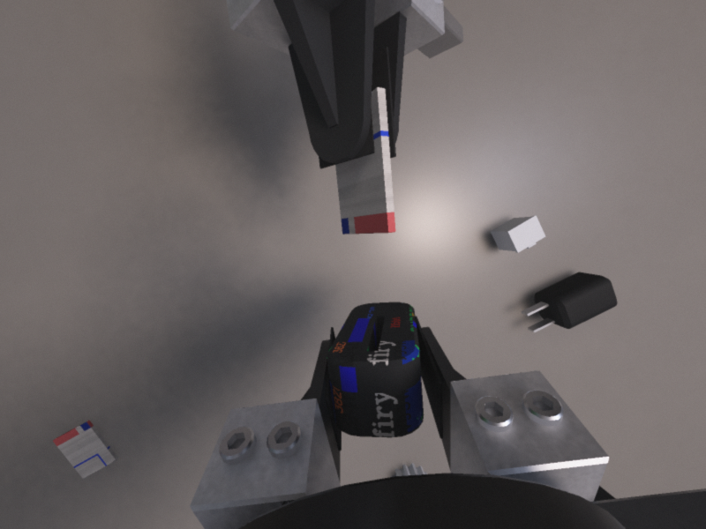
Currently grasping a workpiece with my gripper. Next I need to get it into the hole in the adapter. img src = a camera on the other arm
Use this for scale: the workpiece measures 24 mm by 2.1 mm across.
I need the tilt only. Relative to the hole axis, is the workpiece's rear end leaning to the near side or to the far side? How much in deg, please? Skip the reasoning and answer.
0.0°
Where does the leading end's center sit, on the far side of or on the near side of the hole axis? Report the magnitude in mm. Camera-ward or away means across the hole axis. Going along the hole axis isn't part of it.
far side, 3 mm
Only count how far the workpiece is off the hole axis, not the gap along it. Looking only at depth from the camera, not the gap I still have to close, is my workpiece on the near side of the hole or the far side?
It's on the far side.
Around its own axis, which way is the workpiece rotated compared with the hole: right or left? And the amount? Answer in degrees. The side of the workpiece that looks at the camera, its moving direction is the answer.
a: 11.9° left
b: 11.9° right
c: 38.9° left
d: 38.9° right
d
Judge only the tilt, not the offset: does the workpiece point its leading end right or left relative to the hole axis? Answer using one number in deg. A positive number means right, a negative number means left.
0.0
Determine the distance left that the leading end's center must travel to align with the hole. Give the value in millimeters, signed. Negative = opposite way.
-1
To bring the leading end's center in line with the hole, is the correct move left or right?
right
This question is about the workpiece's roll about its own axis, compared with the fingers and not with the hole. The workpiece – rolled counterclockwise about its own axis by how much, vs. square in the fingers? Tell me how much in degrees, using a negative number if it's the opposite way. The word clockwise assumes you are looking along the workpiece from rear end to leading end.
-18.7
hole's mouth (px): (377, 330)
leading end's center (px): (365, 233)
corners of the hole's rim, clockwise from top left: (376, 316), (384, 315), (378, 351), (366, 351)
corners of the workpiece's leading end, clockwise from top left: (342, 234), (348, 233), (395, 232), (388, 233)
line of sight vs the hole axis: 68.5°
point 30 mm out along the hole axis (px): (367, 221)
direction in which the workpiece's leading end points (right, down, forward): [0.09, 0.99, 0.14]
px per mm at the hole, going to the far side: 1.4
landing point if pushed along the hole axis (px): (374, 327)
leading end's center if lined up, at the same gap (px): (368, 233)
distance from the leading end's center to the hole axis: 3 mm
